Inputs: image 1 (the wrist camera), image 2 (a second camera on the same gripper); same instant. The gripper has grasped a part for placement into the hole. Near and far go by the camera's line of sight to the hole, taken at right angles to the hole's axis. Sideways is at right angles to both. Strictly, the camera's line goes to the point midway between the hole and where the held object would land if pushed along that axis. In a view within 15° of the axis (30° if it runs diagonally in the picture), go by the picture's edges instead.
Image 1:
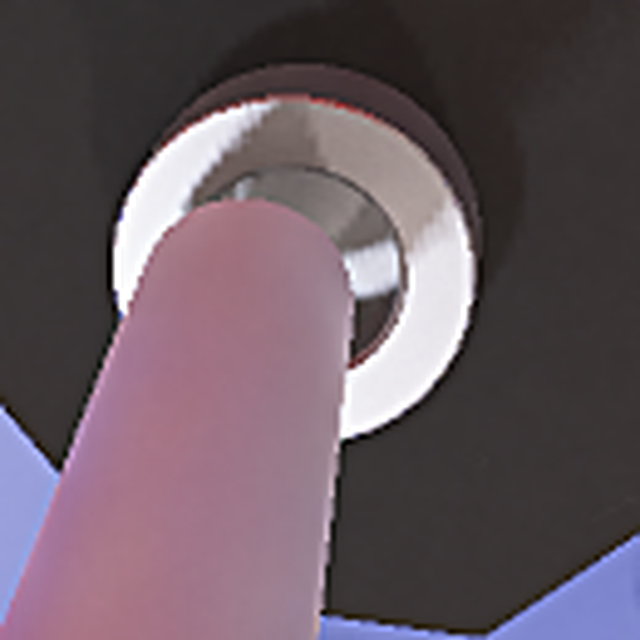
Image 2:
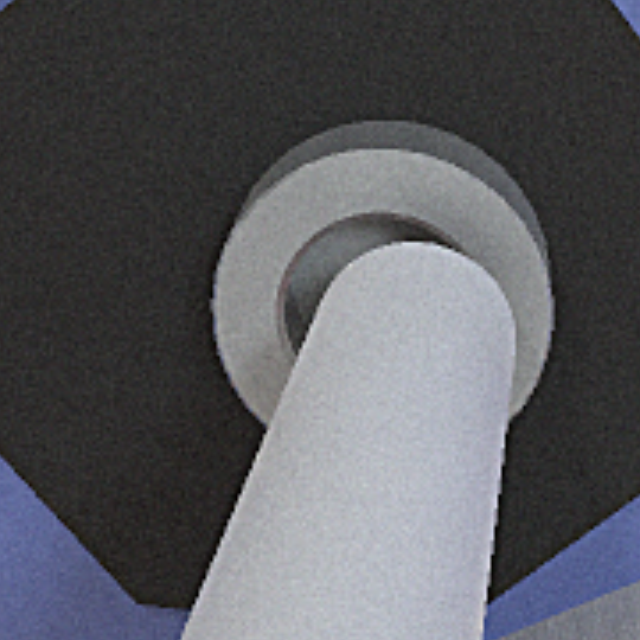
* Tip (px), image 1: [245, 302]
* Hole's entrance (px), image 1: [293, 275]
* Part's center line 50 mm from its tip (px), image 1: [197, 499]
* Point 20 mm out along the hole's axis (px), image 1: [272, 338]
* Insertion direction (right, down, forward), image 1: [0.00, -0.33, 0.94]
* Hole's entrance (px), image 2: [383, 316]
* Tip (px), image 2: [415, 339]
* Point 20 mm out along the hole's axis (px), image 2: [374, 373]
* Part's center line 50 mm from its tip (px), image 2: [370, 514]
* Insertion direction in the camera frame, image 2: [-0.08, -0.33, 0.94]
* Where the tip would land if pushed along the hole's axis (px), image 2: [418, 315]
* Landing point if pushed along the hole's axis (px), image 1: [256, 275]

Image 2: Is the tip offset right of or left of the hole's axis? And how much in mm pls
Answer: Right, 3.6 mm

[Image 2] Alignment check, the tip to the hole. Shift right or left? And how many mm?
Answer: Left, 3.6 mm

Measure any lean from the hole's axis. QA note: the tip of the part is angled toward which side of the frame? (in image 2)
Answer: Right

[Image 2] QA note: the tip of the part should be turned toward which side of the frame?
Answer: Left

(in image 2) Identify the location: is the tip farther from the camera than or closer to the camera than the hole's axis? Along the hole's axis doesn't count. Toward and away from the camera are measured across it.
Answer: Closer

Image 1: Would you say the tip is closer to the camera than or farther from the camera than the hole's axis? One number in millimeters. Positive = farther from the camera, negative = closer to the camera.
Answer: 1.4
